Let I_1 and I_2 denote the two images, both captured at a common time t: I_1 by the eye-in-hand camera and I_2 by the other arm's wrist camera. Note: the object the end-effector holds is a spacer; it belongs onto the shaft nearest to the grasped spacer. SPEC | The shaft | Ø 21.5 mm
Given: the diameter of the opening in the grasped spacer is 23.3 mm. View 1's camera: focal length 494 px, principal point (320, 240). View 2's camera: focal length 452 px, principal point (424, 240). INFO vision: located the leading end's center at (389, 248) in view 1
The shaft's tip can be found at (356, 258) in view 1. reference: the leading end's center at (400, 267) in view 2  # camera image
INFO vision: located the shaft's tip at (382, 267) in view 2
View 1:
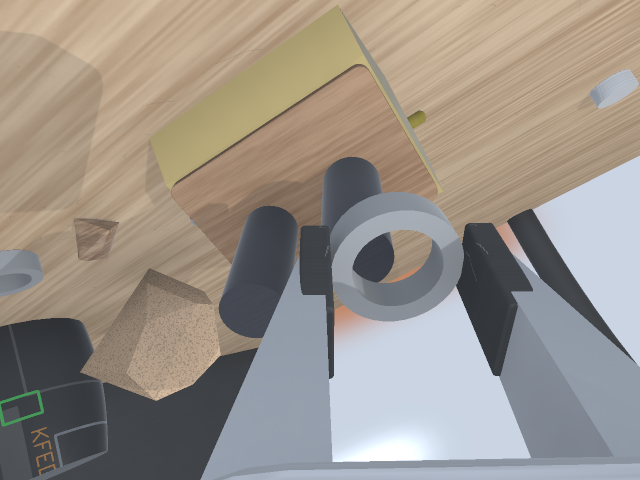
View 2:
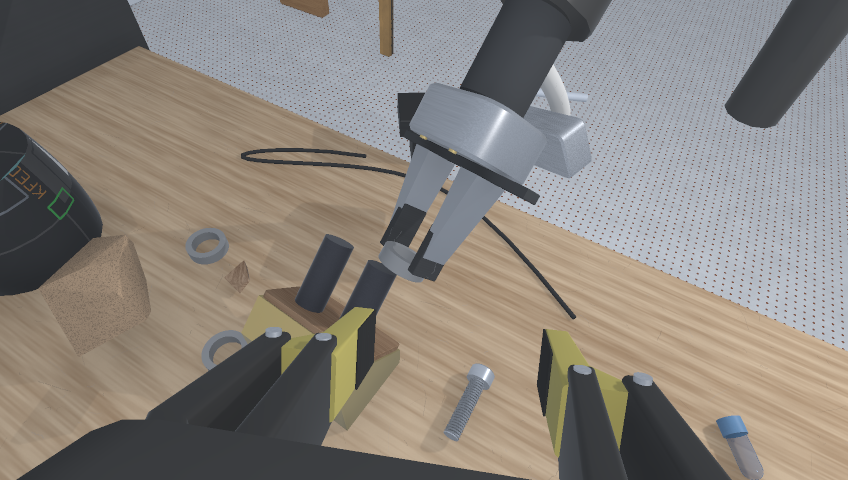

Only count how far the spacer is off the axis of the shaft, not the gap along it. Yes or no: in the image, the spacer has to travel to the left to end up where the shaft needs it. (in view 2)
Yes
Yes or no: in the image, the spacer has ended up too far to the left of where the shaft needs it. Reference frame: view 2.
No
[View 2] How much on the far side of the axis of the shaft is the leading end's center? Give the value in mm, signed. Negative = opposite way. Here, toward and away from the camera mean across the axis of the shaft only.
-2.4
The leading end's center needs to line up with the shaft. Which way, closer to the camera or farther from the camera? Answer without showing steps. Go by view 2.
Farther
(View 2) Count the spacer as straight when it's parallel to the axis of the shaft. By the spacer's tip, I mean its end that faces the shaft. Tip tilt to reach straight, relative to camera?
5° toward the camera.
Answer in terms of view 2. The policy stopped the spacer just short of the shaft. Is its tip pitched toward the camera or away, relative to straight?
Its tip is pitched away from the camera.
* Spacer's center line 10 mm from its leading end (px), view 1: (397, 269)
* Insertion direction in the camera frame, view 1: [0.03, -0.52, 0.85]
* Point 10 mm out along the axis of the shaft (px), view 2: (389, 254)
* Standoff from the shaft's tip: 5.8 mm
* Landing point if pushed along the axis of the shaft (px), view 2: (396, 275)
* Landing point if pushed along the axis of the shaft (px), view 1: (387, 236)
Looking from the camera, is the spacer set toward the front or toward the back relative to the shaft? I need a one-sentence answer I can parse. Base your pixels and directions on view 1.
It is set toward the front.
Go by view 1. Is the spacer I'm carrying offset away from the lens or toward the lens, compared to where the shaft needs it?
It's offset toward the lens.
